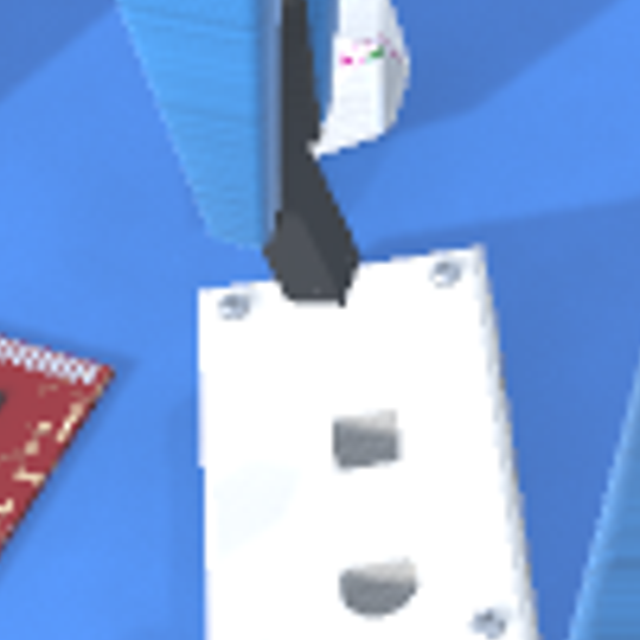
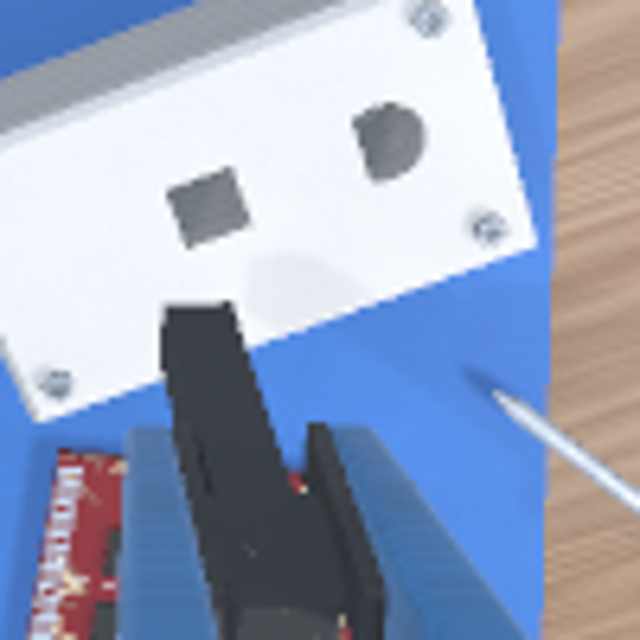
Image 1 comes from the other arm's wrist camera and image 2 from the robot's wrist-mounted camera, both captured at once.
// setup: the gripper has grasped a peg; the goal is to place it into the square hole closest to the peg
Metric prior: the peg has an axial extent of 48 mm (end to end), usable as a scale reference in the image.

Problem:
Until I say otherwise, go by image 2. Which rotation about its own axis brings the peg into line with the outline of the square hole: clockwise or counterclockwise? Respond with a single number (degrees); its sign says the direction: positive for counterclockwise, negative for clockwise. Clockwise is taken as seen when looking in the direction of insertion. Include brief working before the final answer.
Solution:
Across its tip, its midline runs from (160, 333) to (229, 330)
Matched to the square hole, that would run from (162, 343) to (227, 319)
So it's rolled about 22° clockwise
So: 22

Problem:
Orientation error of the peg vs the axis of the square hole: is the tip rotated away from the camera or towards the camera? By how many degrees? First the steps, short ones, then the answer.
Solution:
If it were straight, the peg would be seen about 30° from end-on
It's seen about 37° from end-on
Its back end leans 37 - 30 = 7° away from the camera, so its tip points towards the camera
So: 7 degrees towards

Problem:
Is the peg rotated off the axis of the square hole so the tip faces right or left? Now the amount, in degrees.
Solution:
1 degree left

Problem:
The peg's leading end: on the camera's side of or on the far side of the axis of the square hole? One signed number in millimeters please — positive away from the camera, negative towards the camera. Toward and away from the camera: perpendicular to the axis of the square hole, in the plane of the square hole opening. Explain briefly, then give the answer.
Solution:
Image 2: tip at (194, 331), square hole at (208, 208)
Image 1: tip at (325, 279), square hole at (366, 440)
Let g be the gap along the axis, d the offset away from image 2's camera, and s the offset to the right in image 2
s ≈ -5.6 mm
In image 2 it looks 12.8 mm out along the axis: 0.44 g + 0.9 d + 0.03 s = 12.8
In image 1 it looks 21.2 mm out along the axis: 0.61 g + 0.18 d - 0.77 s = 21.2
Solving: g = 27.4 mm, d = 1.0 mm
So: 1.0
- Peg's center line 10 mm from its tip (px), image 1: (301, 230)
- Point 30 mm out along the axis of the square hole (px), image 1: (327, 300)
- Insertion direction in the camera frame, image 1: [0.06, 0.65, 0.76]
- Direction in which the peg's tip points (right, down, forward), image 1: [0.18, 0.62, 0.76]
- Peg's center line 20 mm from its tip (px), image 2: (227, 443)
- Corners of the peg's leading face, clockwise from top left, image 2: (162, 304), (231, 301), (226, 357), (158, 361)
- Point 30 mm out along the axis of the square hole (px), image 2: (244, 322)
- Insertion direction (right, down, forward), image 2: [-0.04, -0.51, 0.86]
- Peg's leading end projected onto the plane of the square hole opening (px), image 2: (167, 226)
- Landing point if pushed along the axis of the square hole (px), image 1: (360, 407)
